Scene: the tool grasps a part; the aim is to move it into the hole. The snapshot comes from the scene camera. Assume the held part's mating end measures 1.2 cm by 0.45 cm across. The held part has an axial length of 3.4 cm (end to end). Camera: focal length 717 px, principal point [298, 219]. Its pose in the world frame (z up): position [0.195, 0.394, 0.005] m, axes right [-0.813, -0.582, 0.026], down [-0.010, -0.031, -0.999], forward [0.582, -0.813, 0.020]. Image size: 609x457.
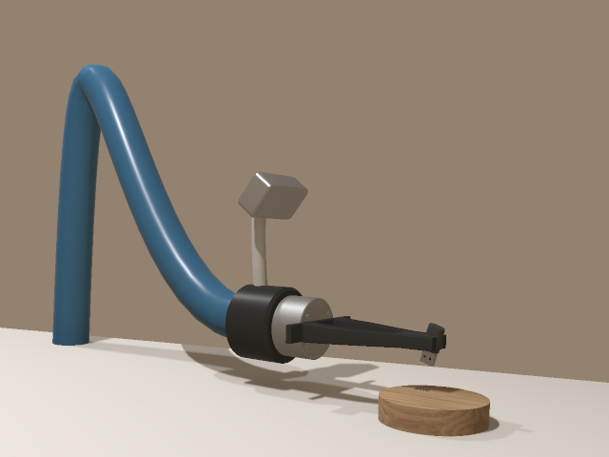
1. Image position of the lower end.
[426, 363]
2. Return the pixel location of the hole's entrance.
[422, 389]
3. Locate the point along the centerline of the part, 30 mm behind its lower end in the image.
[435, 330]
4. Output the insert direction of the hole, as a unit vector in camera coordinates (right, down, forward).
[-0.03, 1.00, -0.02]
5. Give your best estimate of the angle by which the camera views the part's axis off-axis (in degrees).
68°
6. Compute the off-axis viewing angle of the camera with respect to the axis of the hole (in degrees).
78°
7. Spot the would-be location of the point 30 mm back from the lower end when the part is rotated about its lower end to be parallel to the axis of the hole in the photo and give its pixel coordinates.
[427, 327]
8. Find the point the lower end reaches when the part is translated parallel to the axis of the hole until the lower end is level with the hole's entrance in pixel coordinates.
[426, 390]
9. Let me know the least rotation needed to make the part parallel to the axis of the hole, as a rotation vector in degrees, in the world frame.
[6, 17, 0]
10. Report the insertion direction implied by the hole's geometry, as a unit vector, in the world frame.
[0.00, 0.00, -1.00]
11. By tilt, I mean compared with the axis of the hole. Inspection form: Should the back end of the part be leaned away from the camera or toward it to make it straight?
The back end should be leaned 13° away from the camera.
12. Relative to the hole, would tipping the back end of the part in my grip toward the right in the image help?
No
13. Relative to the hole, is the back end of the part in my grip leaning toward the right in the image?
Yes
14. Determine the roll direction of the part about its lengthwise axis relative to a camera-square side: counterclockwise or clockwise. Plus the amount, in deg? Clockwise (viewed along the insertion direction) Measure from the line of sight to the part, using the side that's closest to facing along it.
Can't tell exactly from this view: probably between 49° clockwise and 17° clockwise. I'd look again from closer, or from another side.
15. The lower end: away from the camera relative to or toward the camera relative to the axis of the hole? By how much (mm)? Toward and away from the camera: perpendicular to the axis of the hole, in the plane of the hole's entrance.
Hard to tell from this view: probably between 16.0 mm toward and 1.0 mm away. I'd look again from closer, or from another side.
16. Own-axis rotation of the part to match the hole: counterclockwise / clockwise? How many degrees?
Can't tell exactly from this view: somewhere between 15° clockwise and 18° counterclockwise. A closer look or another angle would help.
